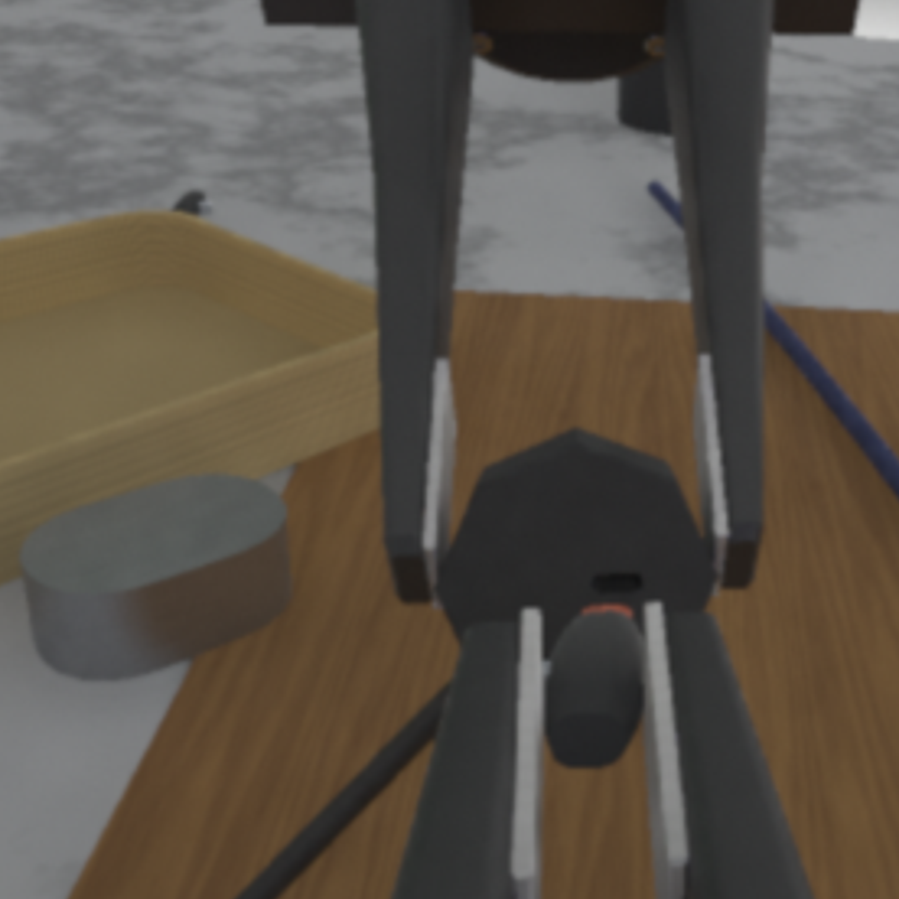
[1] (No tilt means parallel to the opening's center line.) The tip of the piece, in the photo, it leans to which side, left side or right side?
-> right

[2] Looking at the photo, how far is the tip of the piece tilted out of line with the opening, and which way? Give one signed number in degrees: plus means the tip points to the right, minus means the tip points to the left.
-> 3.5°

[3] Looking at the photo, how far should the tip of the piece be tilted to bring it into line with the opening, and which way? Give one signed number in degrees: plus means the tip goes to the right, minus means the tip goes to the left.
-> -3.5°

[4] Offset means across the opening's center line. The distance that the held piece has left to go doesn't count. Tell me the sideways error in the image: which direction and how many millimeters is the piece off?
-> Left, 1.6 mm

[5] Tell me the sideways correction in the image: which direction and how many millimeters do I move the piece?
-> Right, 1.6 mm

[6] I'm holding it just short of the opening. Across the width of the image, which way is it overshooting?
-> To the left.
